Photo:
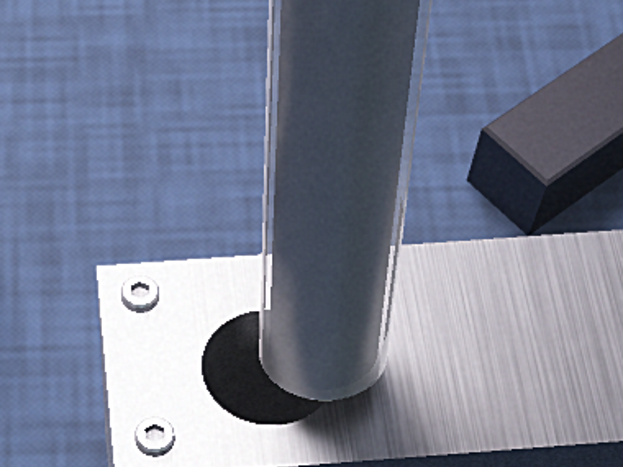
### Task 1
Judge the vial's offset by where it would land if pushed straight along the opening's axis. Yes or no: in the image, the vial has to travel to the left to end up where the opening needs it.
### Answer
Yes
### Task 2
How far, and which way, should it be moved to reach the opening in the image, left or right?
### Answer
6.8 mm left
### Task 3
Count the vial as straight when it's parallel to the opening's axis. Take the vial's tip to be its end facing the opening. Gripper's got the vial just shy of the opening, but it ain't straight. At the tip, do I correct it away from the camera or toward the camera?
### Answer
Away
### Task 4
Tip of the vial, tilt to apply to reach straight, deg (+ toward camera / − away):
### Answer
-10.6°
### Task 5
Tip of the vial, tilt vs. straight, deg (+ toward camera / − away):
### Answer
10.6°
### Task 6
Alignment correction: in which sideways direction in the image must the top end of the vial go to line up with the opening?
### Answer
Right
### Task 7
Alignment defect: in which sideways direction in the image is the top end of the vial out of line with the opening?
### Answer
Left
